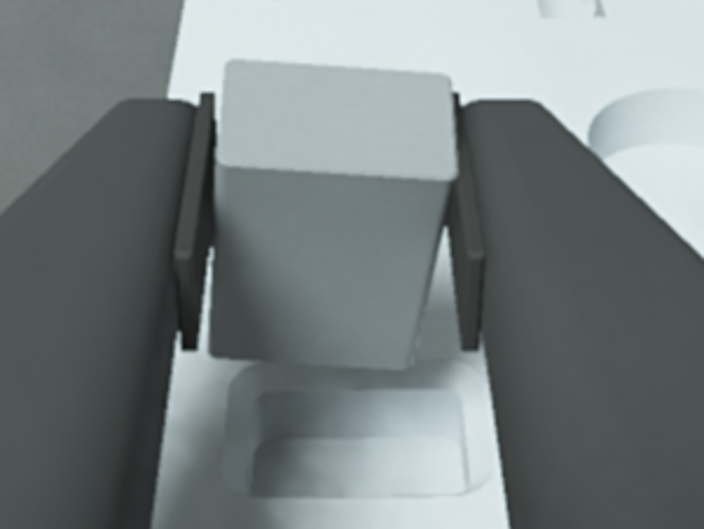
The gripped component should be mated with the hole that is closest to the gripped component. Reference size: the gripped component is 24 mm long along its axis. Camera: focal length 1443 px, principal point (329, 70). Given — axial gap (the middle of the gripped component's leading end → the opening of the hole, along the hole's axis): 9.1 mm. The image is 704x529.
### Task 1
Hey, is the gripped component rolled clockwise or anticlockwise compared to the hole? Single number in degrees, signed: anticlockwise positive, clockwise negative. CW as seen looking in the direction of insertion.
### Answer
0

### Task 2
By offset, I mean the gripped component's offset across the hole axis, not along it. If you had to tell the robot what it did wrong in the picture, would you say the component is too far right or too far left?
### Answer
I'd say it's too far left.

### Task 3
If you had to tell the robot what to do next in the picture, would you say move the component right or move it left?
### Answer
I'd say move it right.

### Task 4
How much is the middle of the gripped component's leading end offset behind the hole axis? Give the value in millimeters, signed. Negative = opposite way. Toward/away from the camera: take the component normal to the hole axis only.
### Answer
+3.7

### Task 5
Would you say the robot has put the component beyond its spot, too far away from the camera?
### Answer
Yes

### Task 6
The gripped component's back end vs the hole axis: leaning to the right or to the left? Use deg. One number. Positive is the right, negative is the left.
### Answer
+6

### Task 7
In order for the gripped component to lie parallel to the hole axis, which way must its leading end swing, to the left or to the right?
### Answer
right

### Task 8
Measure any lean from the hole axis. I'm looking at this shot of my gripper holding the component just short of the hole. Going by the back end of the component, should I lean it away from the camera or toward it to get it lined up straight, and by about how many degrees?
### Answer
Away from the camera, 15°

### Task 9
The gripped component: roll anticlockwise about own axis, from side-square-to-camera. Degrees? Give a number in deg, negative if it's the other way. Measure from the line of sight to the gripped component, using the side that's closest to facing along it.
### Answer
+5

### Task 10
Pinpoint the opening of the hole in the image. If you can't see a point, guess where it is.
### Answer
(356, 425)

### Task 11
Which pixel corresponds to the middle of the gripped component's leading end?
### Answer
(311, 312)

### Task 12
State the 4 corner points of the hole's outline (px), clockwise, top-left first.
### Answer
(250, 376), (461, 373), (472, 478), (242, 481)

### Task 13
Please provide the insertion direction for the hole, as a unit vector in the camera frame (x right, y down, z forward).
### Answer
[0.02, 0.85, 0.52]

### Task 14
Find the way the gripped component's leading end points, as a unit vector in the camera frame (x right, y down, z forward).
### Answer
[-0.09, 0.69, 0.72]

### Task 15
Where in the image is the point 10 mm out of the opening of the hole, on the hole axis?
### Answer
(355, 333)

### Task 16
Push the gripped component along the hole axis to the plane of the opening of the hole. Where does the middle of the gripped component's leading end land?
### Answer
(314, 394)

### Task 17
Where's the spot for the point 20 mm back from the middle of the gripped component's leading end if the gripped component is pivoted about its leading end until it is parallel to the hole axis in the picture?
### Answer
(303, 106)
